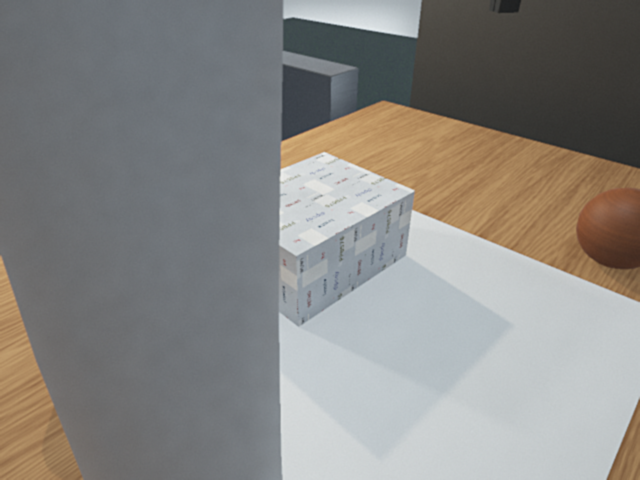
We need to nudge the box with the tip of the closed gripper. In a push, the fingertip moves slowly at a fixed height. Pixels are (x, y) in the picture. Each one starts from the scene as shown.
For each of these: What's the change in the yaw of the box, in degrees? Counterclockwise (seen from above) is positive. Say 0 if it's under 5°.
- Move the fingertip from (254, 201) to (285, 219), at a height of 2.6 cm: 0
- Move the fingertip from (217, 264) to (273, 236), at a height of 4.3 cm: 0
